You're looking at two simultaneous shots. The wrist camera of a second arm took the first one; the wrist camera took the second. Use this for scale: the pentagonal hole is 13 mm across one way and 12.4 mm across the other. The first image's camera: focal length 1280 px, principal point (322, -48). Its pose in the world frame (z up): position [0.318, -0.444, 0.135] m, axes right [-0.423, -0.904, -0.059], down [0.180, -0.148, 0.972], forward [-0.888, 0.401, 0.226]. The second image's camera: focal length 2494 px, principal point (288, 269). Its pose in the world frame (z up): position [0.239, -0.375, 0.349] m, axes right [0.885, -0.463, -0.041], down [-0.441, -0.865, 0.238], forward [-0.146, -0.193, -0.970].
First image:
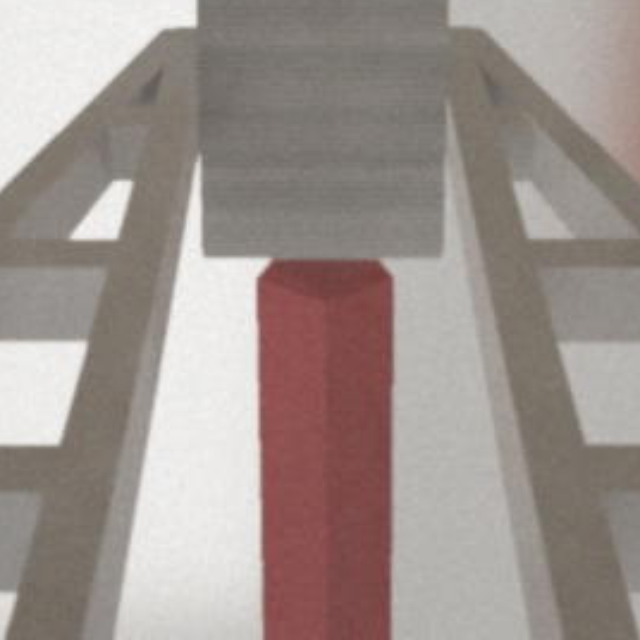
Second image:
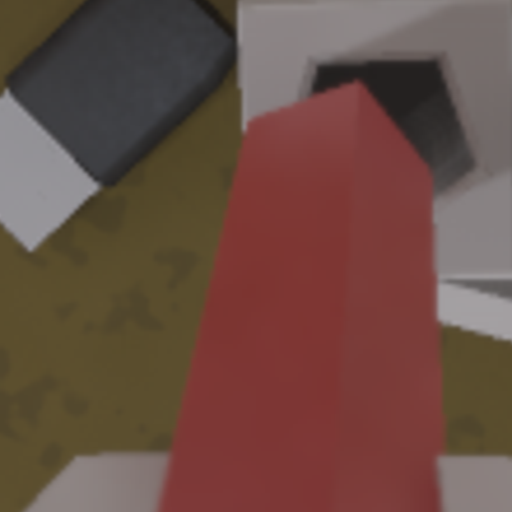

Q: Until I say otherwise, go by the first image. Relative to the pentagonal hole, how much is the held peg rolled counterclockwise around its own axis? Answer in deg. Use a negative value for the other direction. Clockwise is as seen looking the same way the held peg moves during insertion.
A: 17.6
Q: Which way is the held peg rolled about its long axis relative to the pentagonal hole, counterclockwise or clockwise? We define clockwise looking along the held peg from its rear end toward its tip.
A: Counterclockwise
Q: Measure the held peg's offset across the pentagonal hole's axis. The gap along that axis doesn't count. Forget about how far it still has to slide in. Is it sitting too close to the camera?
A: No
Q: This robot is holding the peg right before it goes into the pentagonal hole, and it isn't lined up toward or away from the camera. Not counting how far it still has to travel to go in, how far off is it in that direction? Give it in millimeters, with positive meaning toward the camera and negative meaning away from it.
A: -3 mm
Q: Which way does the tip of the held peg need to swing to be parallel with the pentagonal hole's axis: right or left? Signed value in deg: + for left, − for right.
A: -0.4
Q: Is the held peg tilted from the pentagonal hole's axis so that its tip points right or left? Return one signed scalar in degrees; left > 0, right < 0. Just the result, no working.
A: 0.4
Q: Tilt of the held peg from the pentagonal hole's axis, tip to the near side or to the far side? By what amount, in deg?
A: Far side, 0.1°
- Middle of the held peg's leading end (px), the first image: (324, 257)
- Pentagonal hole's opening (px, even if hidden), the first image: (322, 211)
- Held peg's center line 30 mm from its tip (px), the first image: (326, 544)
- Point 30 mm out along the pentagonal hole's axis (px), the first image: (322, 511)
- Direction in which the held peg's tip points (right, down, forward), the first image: [-0.01, -0.97, -0.23]
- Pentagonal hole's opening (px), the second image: (380, 143)
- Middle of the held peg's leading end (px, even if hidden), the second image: (331, 170)
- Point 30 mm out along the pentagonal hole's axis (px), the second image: (376, 274)
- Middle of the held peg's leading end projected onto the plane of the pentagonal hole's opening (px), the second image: (333, 147)
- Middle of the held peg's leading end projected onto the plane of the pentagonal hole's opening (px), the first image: (324, 196)
